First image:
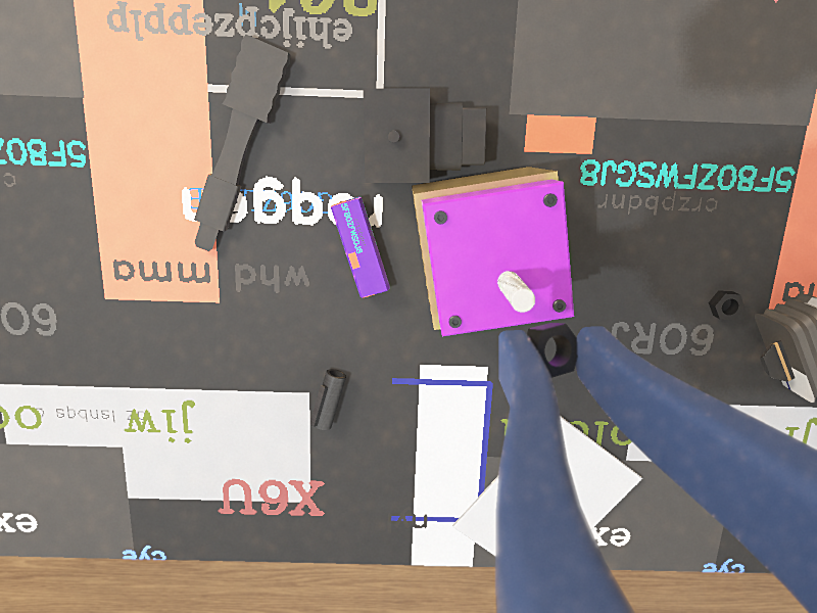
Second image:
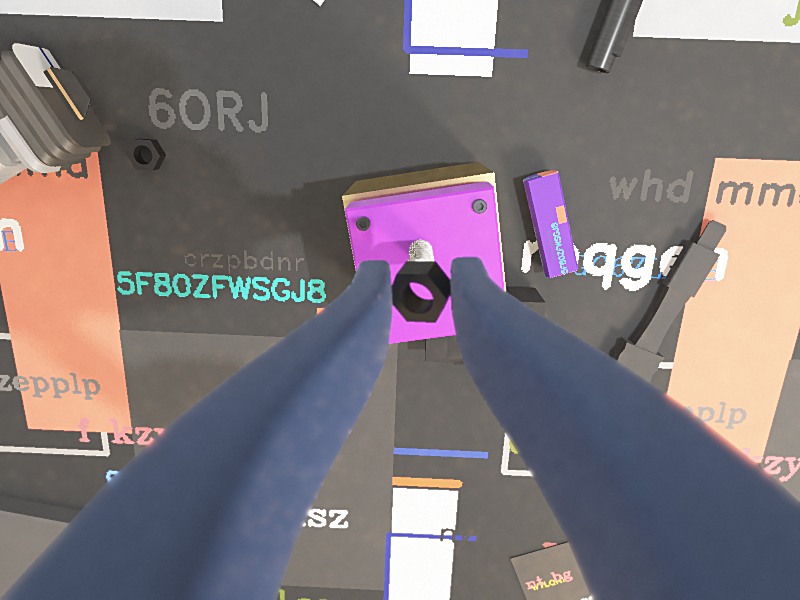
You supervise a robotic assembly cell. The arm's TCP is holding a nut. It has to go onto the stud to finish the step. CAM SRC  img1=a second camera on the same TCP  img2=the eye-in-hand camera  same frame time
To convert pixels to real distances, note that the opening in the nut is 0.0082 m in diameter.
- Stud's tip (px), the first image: (523, 300)
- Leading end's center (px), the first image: (543, 348)
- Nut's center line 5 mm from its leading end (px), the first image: (554, 350)
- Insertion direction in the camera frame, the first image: [-0.01, -0.27, 0.96]
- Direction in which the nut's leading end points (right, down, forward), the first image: [-0.35, -0.01, 0.94]
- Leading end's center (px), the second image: (425, 284)
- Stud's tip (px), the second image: (421, 271)
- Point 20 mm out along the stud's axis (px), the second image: (422, 292)
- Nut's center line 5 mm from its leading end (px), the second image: (418, 294)
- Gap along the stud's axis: 31 mm
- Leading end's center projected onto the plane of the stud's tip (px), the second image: (424, 254)
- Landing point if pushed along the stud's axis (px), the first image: (520, 316)

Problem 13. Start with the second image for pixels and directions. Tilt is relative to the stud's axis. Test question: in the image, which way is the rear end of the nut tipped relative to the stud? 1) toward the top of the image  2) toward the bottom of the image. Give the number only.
2

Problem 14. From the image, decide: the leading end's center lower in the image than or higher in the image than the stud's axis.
Higher

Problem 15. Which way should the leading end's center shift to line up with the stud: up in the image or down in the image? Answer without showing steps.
Down

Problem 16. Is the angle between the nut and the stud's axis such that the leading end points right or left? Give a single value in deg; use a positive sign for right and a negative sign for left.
20

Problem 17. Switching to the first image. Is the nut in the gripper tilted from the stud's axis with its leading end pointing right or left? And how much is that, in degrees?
20 degrees left

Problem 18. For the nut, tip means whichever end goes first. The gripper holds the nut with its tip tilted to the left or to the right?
The tip is tilted to the left.
